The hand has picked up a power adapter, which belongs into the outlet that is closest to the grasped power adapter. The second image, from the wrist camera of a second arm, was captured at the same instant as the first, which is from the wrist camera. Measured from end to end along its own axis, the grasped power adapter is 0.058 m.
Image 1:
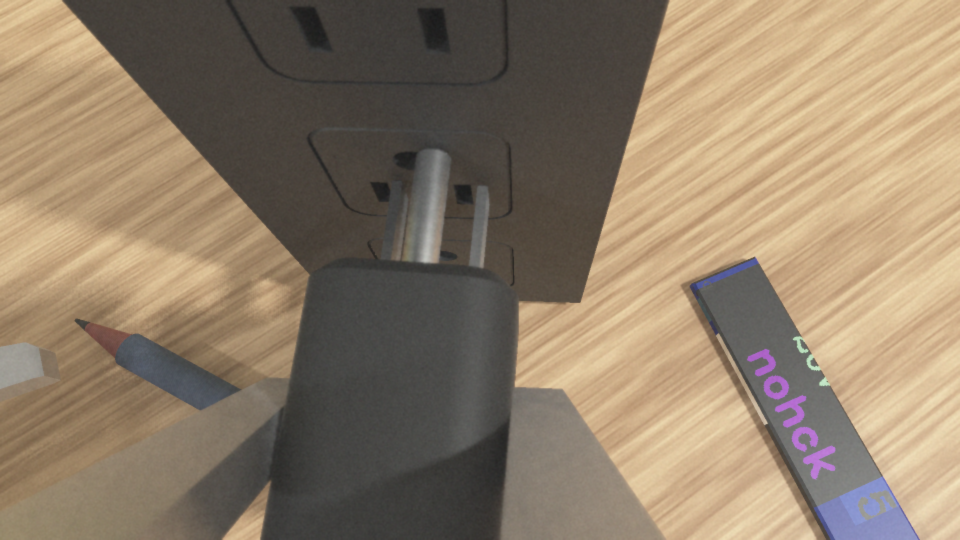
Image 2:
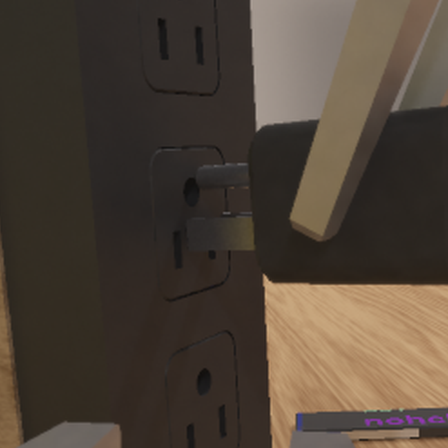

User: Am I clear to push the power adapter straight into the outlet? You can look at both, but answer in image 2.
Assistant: No. Tilt the power adapter's back end 2 deg farther from the camera, pivoting on its tip. Move the power adapter 2.9 mm down in the image and 3.0 mm closer to the camera. Then slide it straight in.

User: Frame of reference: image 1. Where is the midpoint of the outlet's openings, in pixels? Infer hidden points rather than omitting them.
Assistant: (418, 179)

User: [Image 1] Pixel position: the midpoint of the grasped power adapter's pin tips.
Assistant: (438, 174)

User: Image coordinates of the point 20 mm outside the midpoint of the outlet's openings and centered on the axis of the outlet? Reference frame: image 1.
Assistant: (407, 309)

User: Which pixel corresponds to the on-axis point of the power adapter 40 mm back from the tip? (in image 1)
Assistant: (403, 457)

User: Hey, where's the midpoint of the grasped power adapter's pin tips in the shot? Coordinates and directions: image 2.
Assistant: (203, 207)

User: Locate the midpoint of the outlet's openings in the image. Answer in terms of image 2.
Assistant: (193, 221)

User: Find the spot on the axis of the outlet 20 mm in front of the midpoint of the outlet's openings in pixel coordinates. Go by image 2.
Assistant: (280, 220)

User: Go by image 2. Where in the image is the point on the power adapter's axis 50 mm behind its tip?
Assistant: (436, 195)

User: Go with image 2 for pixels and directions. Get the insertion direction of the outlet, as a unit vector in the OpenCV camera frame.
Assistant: [-0.89, -0.05, 0.45]

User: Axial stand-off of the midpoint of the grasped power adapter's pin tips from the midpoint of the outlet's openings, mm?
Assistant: 0.4 mm

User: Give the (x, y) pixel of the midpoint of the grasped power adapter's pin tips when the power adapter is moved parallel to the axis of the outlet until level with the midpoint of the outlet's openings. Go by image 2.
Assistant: (201, 207)

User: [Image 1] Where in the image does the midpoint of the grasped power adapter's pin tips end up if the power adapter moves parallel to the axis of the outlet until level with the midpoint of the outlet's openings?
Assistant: (438, 172)

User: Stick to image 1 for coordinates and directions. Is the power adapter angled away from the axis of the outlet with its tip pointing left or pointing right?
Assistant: Right

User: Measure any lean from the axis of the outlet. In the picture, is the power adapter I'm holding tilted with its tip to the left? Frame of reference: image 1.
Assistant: No
